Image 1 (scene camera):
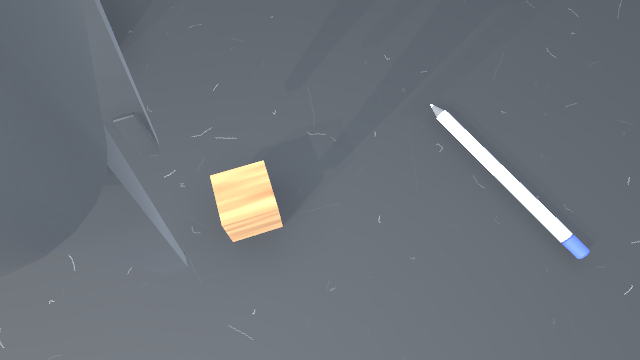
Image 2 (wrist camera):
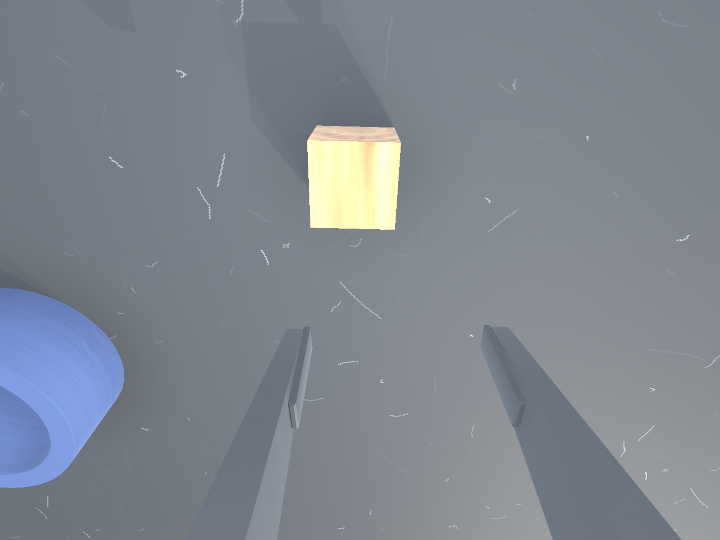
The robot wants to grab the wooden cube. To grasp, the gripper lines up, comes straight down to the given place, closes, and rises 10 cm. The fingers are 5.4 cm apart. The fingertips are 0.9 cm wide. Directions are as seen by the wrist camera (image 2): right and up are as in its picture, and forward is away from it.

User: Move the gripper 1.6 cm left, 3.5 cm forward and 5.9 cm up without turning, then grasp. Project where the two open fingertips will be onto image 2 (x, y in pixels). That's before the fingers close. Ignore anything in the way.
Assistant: (283, 178) and (416, 176)

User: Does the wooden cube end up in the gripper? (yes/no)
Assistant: yes

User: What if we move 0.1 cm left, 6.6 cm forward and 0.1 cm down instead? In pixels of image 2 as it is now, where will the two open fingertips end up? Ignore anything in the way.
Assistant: (325, 315) and (436, 314)

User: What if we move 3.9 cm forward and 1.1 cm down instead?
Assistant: (322, 348) and (453, 347)

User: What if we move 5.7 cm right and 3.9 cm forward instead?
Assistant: (460, 321) and (591, 320)

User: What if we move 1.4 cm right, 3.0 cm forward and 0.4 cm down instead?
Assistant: (356, 334) and (493, 333)
